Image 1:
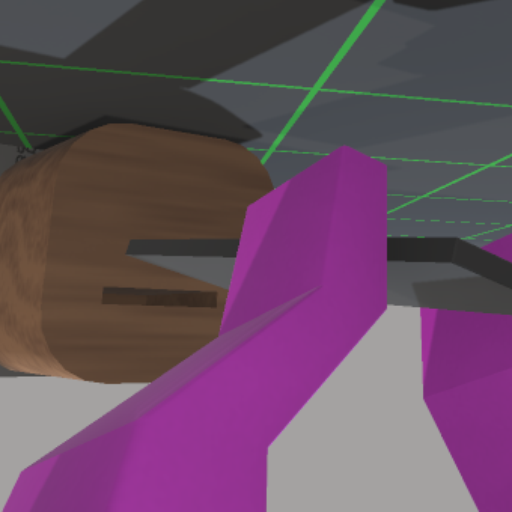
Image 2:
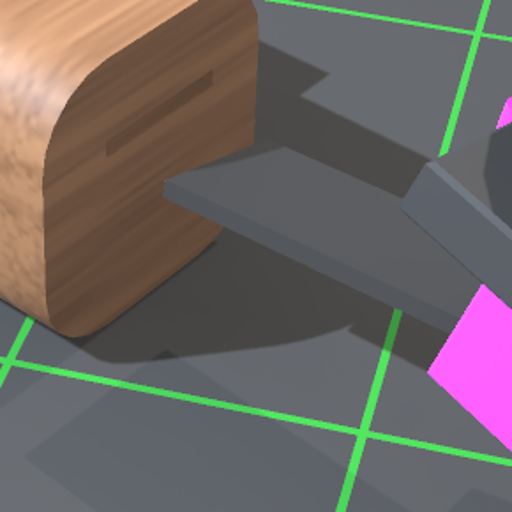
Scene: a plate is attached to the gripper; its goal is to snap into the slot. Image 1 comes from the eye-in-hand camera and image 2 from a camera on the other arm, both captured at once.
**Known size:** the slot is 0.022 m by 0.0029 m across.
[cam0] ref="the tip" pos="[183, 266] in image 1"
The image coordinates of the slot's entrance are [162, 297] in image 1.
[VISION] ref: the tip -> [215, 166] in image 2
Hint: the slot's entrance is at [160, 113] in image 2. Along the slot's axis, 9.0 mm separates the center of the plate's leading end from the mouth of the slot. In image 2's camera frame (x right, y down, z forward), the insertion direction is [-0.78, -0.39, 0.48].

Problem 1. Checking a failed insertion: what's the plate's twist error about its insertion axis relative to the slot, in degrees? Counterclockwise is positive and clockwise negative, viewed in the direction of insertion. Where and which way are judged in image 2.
-14°

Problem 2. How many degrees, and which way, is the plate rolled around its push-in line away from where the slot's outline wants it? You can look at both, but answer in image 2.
14° clockwise.

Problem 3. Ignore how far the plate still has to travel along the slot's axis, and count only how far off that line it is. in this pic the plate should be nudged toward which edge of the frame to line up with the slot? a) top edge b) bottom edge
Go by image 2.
a

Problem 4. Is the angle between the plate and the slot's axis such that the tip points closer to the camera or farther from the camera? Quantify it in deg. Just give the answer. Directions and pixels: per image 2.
Farther, 3°

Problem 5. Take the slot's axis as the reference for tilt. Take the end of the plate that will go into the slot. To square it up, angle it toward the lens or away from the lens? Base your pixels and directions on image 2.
Toward the lens

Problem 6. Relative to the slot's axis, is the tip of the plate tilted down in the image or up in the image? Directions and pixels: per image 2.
Down

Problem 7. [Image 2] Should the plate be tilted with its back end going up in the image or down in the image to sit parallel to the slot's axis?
Down

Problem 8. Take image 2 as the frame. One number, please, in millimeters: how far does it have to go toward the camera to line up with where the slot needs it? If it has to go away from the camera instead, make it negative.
+4.0 mm

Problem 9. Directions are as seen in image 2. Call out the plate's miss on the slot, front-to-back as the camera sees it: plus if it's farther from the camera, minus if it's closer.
+4.0 mm
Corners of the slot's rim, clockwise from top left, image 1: [103, 286], [217, 291], [216, 307], [101, 304]
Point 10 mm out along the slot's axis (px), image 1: [188, 296]
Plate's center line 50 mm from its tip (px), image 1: [368, 274]
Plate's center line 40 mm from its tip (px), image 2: [466, 281]
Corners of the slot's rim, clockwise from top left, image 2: [106, 141], [213, 68], [212, 86], [106, 159]
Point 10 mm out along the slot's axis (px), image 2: [218, 142]
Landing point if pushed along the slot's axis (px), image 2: [164, 140]
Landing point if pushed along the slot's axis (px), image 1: [160, 268]
